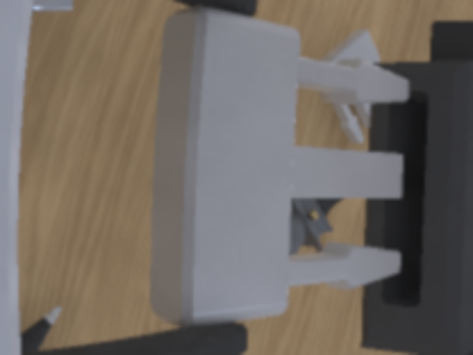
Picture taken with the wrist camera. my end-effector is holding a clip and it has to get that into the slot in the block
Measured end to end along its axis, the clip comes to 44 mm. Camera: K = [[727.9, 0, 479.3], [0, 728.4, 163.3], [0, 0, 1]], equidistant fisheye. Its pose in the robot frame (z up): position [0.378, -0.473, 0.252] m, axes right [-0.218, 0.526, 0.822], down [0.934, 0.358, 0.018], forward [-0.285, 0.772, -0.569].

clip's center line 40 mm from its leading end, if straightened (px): (251, 160)
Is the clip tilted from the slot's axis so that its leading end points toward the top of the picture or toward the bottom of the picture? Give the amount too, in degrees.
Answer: up, 2°
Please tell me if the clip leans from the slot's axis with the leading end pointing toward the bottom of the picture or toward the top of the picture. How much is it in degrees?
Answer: up, 2°
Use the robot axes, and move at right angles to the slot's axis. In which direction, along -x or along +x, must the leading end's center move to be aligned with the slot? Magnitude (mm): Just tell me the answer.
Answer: +x, 3 mm
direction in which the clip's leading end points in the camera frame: [0.52, 0.04, 0.85]
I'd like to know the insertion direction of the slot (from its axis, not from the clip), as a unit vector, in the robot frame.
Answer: [-0.28, 0.91, -0.30]
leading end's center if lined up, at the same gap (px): (397, 198)
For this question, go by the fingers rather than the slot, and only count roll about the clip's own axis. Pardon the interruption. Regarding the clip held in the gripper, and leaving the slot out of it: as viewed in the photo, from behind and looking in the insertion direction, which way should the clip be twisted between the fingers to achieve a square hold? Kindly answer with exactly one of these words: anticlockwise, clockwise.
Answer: anticlockwise
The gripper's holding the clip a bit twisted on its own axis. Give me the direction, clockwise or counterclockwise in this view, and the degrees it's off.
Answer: Clockwise, 3°
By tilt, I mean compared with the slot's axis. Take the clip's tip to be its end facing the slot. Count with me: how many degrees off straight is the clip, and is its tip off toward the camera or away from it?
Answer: 14 degrees, toward the camera.
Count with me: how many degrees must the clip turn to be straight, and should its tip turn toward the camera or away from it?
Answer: 14 degrees, away from the camera.
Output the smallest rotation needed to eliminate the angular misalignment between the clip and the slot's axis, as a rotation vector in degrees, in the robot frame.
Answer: [-14, -5, -2]
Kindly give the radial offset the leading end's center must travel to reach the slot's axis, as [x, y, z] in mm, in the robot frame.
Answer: [3.4, 1.6, 1.7]
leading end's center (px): (388, 175)
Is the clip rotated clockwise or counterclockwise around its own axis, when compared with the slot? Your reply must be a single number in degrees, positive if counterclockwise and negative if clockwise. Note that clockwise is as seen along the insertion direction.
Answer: -1
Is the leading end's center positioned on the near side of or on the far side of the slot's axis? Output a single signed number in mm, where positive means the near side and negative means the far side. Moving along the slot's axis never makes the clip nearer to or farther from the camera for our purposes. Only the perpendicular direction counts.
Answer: -2
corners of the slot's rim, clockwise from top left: (389, 91), (429, 91), (420, 308), (381, 304)
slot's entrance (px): (404, 198)
